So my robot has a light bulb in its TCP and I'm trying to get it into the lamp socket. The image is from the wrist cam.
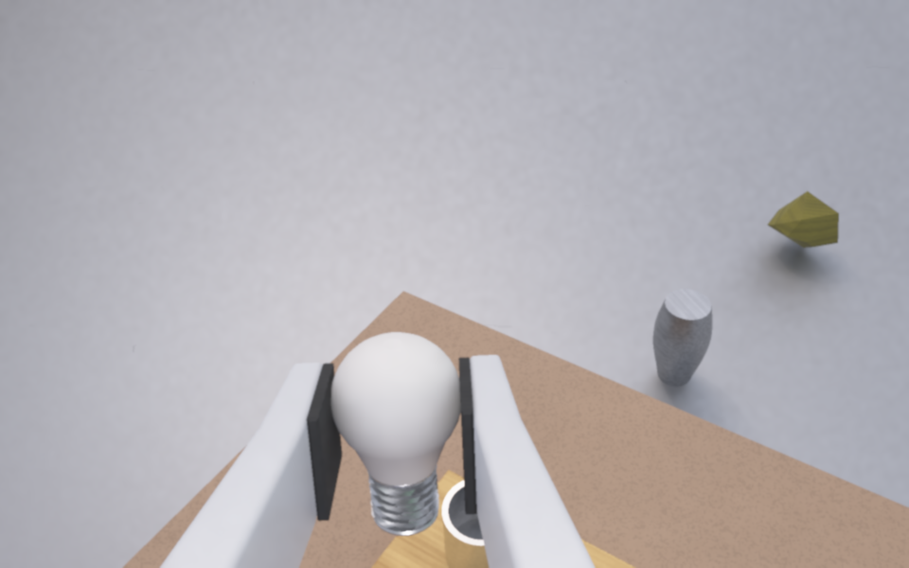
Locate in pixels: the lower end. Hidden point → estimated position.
(405, 512)
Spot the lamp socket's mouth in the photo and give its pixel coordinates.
(482, 510)
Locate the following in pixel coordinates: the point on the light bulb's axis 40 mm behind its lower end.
(393, 351)
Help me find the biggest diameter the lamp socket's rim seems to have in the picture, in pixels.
68 px
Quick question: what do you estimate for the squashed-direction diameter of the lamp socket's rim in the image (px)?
58 px
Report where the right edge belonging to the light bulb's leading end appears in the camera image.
(438, 510)
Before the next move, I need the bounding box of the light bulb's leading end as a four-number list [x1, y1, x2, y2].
[373, 489, 438, 537]
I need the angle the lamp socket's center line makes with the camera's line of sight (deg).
34 degrees
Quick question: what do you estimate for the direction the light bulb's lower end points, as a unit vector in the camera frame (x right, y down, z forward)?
[0.03, 0.86, 0.51]
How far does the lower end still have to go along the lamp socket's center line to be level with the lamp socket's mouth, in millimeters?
7.1 mm
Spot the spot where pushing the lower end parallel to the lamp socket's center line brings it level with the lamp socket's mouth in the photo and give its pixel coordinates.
(408, 531)
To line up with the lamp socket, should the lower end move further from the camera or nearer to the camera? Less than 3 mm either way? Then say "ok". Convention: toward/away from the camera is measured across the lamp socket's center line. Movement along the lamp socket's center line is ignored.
Further
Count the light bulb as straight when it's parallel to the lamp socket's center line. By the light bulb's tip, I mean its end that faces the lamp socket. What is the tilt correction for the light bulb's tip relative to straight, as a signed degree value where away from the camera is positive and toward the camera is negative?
+11°
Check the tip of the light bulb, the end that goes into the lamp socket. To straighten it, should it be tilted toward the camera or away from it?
Away from it
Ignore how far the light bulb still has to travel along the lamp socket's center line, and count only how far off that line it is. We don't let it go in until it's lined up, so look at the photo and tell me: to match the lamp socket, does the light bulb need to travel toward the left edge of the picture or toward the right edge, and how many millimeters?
Toward the right edge, 15.9 mm
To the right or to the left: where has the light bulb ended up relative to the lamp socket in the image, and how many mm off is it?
To the left, 15.9 mm
